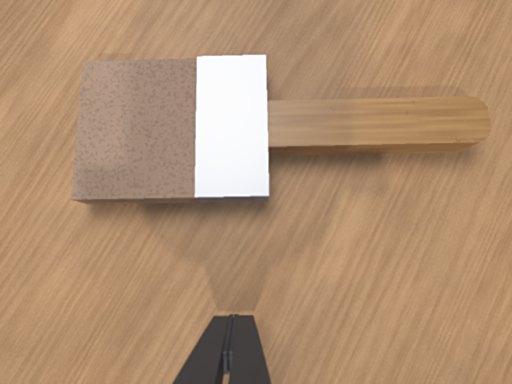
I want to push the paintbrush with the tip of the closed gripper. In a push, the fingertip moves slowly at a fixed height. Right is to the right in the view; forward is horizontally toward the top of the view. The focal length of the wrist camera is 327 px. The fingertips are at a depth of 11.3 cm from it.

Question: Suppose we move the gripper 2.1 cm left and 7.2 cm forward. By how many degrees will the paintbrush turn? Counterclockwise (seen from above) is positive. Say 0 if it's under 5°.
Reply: -20

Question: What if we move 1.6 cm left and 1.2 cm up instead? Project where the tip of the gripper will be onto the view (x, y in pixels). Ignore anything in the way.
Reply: (180, 331)

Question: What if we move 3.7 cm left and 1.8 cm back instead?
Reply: (124, 378)
